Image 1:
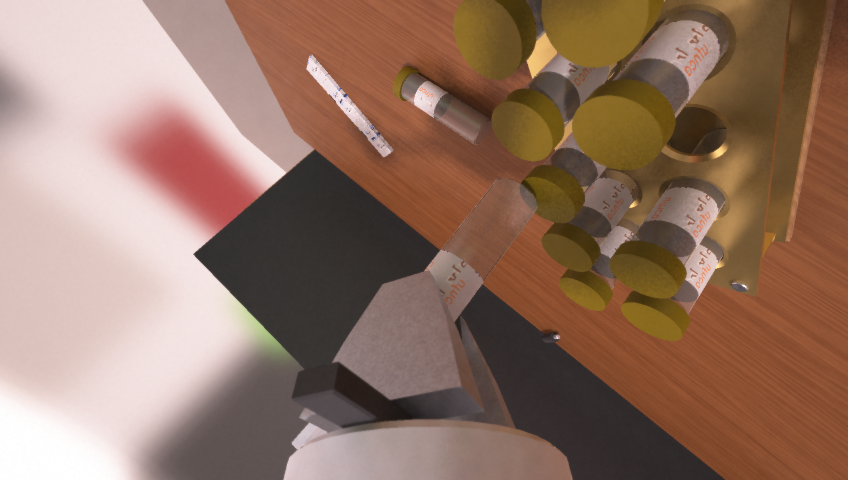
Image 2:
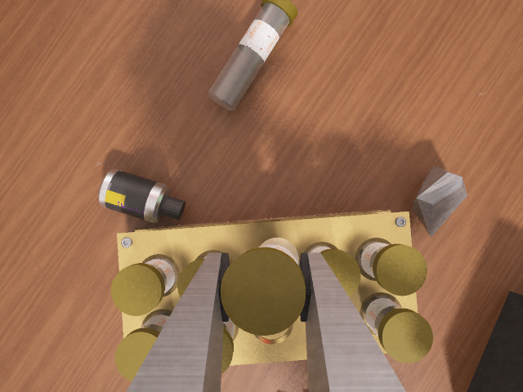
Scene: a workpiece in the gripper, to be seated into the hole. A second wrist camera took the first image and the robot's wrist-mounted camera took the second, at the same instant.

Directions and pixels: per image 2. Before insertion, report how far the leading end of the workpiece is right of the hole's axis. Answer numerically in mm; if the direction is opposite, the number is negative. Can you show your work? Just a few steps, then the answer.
Tip at (277,258), hole at (271,322)
Gap along the axis ≈ 44.7 mm
Pushed straight in, it lands at (274,249)
Its miss has a component of 2.4 px right
Scale that way ≈ 1.78 px/mm
Offset = 2.4 / 1.78 = 1.3 mm
So: 1.3

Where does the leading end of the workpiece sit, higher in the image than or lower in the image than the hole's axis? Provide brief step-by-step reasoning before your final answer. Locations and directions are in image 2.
Tip at (277,258), hole at (271,322)
Gap along the axis ≈ 44.7 mm
Pushed straight in, it lands at (274,249)
Its miss has a component of 73.3 px up in the image
Scale that way ≈ 1.79 px/mm
Offset = 73.3 / 1.79 = 40.9 mm
So: Higher

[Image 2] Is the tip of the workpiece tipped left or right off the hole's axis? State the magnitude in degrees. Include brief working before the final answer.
Tip at (277,258)
50 mm back along its center line: (269,277)
If it were straight, that would be at (283,277)
The difference has a component of 13.9 px left
At about 3.0 px/mm, that's 13.9 / 3.0 = 4.6 mm
Its back end leans asin(4.6 / 50) = 5° that way, so its tip points right
So: 5 degrees right
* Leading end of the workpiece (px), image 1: (516,193)
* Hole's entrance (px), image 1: (689,134)
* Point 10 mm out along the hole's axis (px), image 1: (675,153)
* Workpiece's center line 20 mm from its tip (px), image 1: (487,232)
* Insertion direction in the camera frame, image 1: [0.65, -0.70, 0.28]
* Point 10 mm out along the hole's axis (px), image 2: (272,327)
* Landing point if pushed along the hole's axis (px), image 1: (577,123)

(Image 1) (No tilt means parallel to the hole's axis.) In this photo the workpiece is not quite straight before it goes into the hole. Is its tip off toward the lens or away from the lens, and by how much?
Toward the lens, 4°

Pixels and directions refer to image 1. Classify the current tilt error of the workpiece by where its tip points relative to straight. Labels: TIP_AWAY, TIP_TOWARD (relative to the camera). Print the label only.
TIP_TOWARD
